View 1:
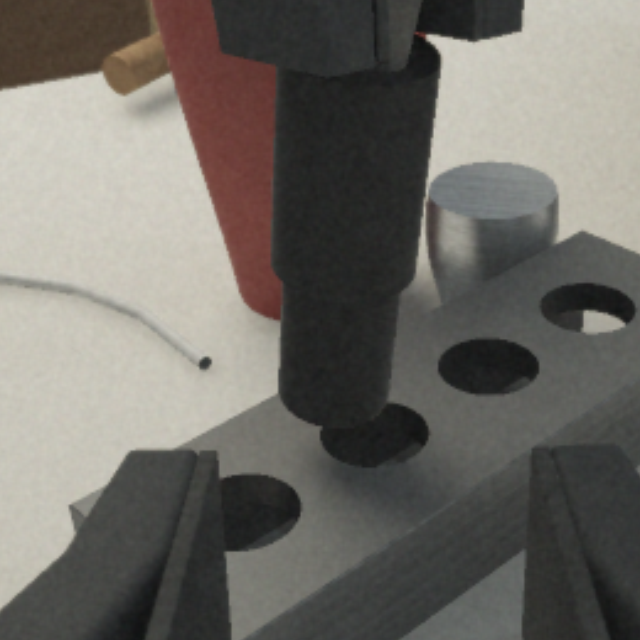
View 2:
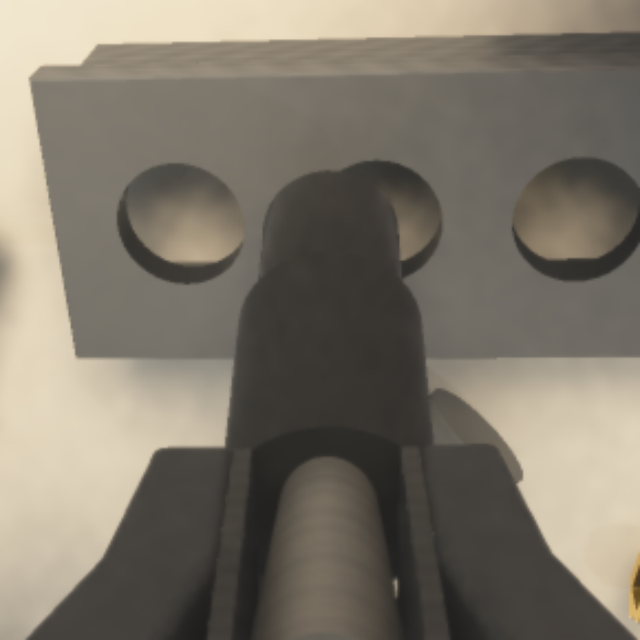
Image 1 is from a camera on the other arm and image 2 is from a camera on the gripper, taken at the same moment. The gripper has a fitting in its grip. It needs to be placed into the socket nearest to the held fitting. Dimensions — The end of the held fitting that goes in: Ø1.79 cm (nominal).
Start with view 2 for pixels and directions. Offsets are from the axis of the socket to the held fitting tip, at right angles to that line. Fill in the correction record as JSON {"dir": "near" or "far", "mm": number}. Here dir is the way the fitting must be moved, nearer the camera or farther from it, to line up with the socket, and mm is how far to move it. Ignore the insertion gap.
{"dir": "far", "mm": 2}
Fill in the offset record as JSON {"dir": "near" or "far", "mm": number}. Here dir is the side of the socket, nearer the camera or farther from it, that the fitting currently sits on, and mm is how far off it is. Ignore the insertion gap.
{"dir": "near", "mm": 2}
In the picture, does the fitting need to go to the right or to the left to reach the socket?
It needs to go to the right.
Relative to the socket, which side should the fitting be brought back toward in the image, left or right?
Right
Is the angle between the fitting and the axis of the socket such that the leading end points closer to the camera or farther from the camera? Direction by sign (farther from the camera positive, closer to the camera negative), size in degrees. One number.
-5.6
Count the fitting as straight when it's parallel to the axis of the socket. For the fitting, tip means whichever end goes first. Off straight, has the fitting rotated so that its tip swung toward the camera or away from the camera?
Toward the camera
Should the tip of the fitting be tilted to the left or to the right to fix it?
The tip should be tilted to the right.
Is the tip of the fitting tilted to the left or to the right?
The tip is tilted to the left.
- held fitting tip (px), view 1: (333, 394)
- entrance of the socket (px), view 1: (374, 433)
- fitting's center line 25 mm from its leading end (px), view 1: (343, 261)
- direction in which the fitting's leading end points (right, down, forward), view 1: [-0.09, 0.76, 0.64]
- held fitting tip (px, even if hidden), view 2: (330, 229)
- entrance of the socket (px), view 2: (377, 223)
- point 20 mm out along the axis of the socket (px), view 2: (370, 284)
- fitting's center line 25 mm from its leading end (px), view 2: (330, 333)
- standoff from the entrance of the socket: 0.009 m
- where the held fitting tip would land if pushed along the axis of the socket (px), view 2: (335, 202)
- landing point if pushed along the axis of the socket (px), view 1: (336, 440)
